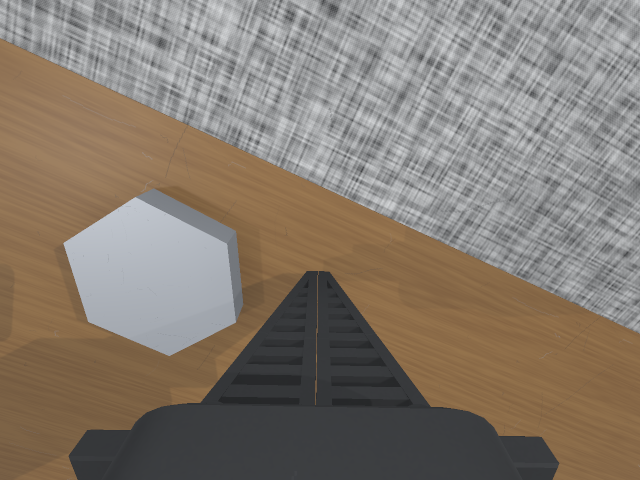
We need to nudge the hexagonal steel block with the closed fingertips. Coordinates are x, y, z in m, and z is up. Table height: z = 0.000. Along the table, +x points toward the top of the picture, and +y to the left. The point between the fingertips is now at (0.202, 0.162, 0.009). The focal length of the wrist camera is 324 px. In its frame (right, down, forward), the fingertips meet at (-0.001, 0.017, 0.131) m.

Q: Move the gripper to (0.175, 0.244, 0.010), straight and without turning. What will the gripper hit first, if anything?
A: The hexagonal steel block

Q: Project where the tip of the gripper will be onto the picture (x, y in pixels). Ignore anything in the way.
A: (128, 338)
